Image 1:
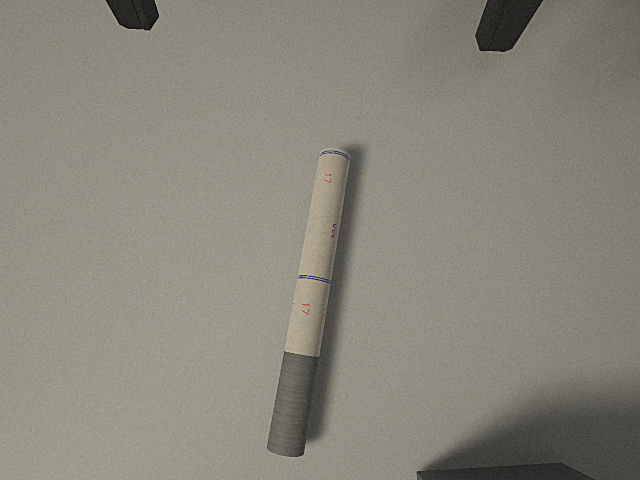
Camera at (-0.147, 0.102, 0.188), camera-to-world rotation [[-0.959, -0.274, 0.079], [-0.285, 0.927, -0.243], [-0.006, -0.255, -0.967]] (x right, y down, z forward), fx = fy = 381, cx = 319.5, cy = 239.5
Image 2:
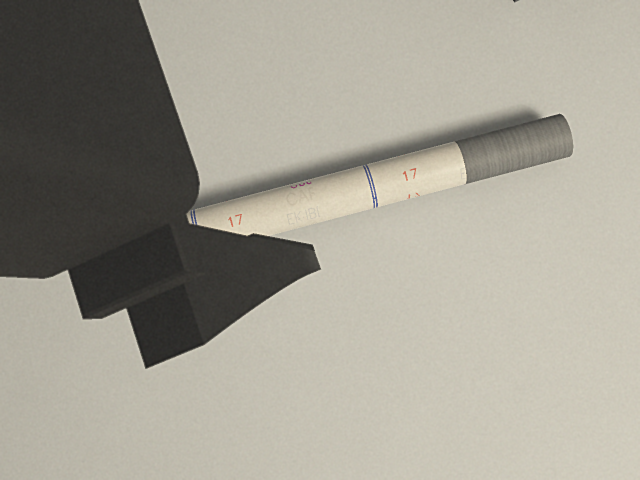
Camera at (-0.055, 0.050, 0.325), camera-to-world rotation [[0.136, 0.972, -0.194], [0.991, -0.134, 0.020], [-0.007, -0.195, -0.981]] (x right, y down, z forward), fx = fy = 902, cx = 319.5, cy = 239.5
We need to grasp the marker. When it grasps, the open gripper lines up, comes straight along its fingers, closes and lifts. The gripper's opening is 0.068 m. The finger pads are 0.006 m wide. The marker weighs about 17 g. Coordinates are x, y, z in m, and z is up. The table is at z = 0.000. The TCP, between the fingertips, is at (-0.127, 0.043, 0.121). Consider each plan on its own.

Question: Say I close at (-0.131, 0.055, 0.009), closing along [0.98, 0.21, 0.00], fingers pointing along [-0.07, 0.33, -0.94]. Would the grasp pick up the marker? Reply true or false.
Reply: true

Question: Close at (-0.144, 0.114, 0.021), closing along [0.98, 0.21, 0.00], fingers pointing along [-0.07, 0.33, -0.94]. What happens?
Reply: The fingers miss it, and close on air.

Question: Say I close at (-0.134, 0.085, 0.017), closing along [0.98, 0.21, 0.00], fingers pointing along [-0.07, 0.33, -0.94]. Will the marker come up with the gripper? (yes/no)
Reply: no

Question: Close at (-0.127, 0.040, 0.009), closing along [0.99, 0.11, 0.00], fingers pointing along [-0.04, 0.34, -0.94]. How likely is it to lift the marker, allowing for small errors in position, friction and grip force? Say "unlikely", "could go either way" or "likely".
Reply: likely

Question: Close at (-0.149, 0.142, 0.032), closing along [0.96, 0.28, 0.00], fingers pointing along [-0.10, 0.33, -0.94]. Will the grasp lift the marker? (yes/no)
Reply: no

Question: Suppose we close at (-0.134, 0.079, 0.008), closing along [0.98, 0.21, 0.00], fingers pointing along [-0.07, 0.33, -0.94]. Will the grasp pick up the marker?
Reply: Yes

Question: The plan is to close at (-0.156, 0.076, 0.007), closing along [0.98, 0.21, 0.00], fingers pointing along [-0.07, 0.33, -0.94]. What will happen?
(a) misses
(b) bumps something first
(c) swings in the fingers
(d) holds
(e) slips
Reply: d

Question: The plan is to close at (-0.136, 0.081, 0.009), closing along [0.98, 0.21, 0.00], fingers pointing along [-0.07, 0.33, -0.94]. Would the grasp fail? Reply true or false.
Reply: false

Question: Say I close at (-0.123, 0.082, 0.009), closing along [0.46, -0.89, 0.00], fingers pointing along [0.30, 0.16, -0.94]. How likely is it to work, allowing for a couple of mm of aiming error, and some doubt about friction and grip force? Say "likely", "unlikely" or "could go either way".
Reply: unlikely

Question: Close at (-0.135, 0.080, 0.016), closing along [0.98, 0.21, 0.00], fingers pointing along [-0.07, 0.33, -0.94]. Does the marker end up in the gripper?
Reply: No.

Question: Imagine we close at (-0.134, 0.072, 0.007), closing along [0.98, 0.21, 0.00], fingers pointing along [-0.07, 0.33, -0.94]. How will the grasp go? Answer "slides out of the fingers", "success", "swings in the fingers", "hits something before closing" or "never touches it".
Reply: success
